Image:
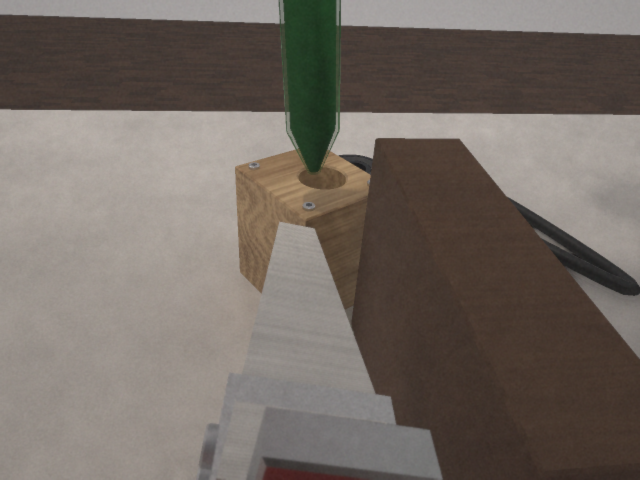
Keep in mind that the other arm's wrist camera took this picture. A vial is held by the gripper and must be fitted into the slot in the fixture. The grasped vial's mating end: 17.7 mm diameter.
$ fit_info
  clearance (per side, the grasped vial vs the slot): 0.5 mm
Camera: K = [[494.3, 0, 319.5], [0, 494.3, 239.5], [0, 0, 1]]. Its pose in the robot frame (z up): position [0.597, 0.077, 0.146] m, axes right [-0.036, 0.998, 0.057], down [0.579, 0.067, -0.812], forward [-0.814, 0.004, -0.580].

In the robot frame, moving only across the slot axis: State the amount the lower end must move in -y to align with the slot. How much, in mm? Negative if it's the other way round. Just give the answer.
-3.1
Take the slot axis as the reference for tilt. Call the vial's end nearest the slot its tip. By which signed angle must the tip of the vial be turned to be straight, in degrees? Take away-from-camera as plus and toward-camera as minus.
-2°
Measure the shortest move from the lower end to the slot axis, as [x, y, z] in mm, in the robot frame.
[-16.8, 3.1, 0.0]
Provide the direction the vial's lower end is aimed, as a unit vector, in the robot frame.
[-0.04, 0.07, -1.00]
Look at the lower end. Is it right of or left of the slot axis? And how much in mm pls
3.2 mm left
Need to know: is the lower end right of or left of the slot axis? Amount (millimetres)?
3.2 mm left
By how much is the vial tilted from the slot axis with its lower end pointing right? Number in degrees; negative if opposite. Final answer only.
+4
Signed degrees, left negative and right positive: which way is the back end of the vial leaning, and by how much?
-4°
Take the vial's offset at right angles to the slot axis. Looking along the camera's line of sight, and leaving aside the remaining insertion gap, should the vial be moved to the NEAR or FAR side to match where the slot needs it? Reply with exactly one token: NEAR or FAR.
FAR
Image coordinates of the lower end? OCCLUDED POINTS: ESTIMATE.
(313, 171)
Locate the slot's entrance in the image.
(322, 176)
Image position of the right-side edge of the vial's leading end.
(320, 171)
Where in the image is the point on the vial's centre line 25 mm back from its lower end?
(312, 103)
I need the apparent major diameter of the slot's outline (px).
48
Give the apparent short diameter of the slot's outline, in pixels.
23
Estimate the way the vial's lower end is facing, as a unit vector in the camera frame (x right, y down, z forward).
[0.01, 0.79, 0.61]
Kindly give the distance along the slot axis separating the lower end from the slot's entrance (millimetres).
10.6
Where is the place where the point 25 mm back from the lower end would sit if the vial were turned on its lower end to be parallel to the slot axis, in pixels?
(317, 102)
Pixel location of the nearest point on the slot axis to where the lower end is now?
(324, 151)
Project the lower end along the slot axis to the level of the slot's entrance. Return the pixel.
(312, 197)
